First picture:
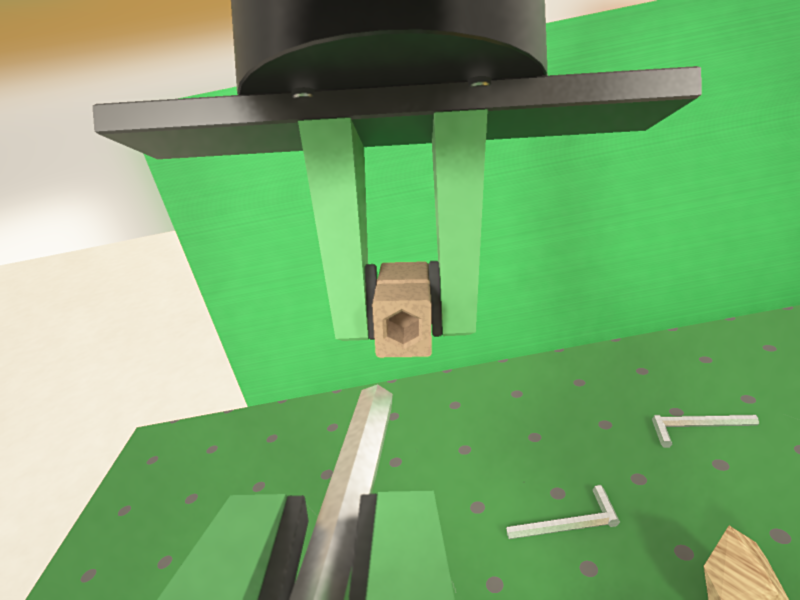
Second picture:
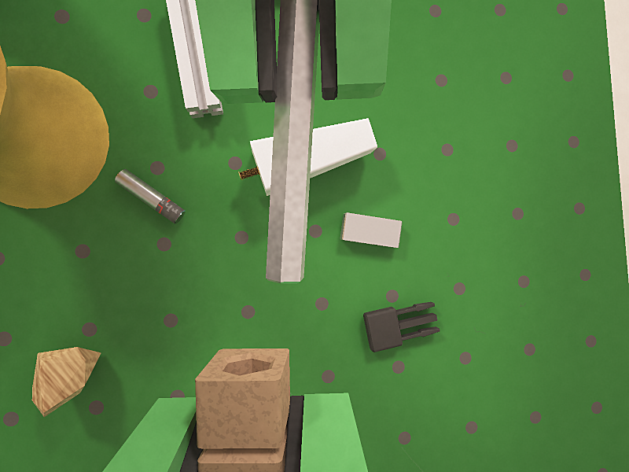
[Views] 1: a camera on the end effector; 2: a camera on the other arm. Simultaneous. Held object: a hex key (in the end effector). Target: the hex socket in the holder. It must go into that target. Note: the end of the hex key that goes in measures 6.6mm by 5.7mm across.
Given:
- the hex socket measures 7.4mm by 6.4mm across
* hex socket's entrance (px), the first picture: [402, 329]
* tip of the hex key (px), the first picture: [376, 398]
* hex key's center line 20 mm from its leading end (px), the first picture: [355, 473]
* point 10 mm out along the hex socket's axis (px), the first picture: [401, 355]
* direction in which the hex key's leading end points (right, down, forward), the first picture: [0.10, -0.37, 0.92]
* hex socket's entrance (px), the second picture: [246, 363]
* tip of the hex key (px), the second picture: [285, 280]
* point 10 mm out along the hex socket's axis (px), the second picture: [244, 294]
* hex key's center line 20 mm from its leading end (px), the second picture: [292, 157]
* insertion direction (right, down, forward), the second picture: [0.02, 1.00, 0.04]
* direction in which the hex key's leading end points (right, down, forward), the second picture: [-0.06, 0.99, 0.09]
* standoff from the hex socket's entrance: 10.5 mm
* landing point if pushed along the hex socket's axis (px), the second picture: [286, 343]
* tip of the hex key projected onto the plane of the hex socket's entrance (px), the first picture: [380, 368]
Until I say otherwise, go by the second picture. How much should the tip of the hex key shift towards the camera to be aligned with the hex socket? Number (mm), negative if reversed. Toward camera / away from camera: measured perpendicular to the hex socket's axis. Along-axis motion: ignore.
7.9
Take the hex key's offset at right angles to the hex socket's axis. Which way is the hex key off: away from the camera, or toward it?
away
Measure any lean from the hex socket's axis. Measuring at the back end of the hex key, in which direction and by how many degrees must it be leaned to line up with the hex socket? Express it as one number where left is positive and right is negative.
+4°
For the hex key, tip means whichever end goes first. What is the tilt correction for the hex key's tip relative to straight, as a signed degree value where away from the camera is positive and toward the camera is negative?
-3°
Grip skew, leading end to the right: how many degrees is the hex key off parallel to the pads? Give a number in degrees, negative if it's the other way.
-6
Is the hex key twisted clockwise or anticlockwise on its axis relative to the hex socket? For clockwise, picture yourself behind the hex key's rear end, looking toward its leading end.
clockwise
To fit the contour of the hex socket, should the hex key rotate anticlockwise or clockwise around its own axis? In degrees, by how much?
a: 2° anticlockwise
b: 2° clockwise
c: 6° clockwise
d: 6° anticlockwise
d
